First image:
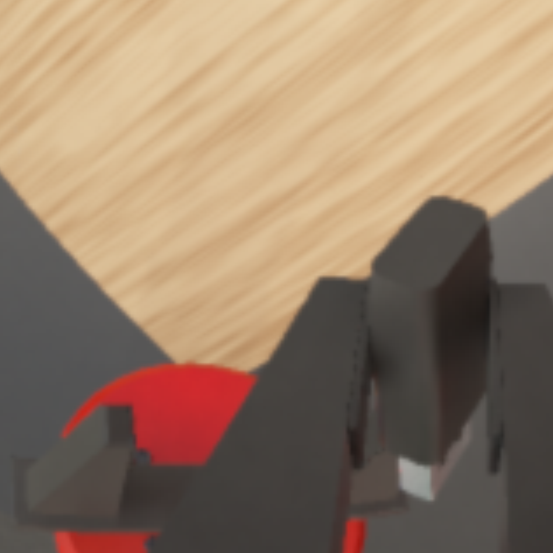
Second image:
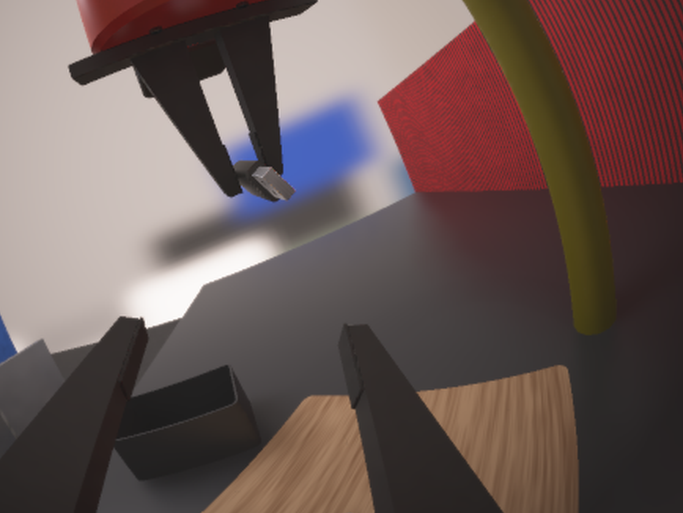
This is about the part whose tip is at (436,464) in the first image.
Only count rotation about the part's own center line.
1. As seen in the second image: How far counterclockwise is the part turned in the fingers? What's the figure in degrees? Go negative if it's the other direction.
+25.6
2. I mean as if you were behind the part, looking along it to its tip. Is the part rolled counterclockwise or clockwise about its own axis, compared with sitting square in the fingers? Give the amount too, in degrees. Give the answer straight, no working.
Clockwise, 25.6°
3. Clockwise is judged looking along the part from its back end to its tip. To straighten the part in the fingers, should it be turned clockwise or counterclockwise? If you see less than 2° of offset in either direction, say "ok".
Counterclockwise
